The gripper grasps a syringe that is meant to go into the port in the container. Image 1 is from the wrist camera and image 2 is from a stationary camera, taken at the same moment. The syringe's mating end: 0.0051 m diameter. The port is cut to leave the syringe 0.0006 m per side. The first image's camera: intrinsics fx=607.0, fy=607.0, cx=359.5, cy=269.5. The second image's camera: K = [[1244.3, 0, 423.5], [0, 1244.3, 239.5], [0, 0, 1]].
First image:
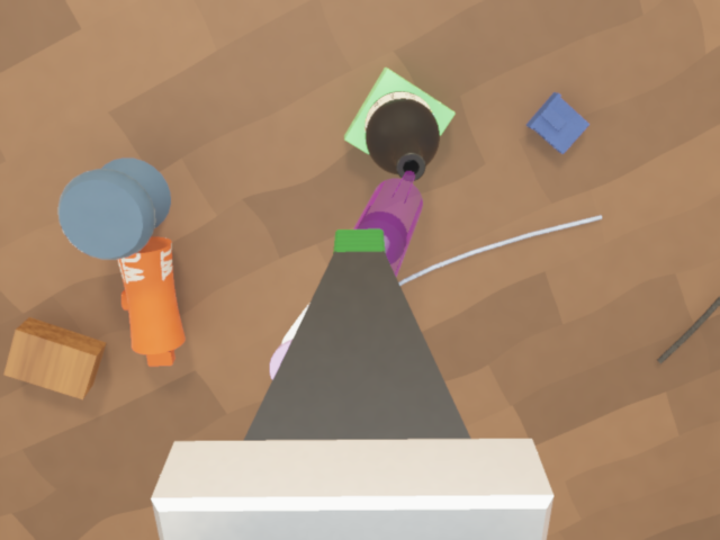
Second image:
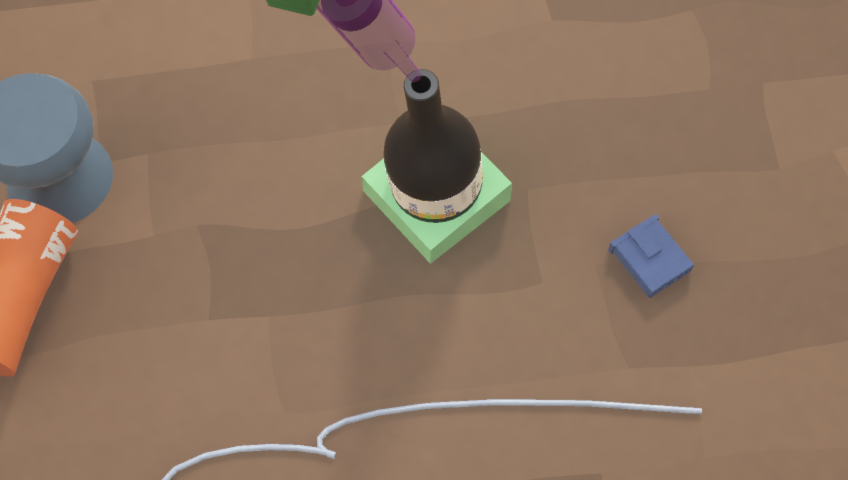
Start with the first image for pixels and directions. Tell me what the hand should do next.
Swing the syringe's rear end 16° to the right and 2° toward the viewer, pivoting on its leading end. Shift the syringe 1.4 mm to the right and 0.8 mm toward the viewer. Then slide it straight in.
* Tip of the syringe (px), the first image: (409, 176)
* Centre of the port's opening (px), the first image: (411, 167)
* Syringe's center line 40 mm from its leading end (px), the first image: (387, 224)
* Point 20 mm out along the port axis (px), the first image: (415, 182)
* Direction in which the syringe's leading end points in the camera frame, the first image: [0.25, -0.51, 0.82]
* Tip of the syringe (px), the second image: (414, 75)
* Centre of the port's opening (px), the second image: (421, 84)
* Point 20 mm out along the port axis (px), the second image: (416, 53)
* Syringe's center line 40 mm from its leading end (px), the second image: (365, 16)
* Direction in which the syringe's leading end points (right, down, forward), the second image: [0.34, 0.30, 0.89]
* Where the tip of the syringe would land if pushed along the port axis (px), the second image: (416, 86)
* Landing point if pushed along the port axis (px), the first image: (408, 170)
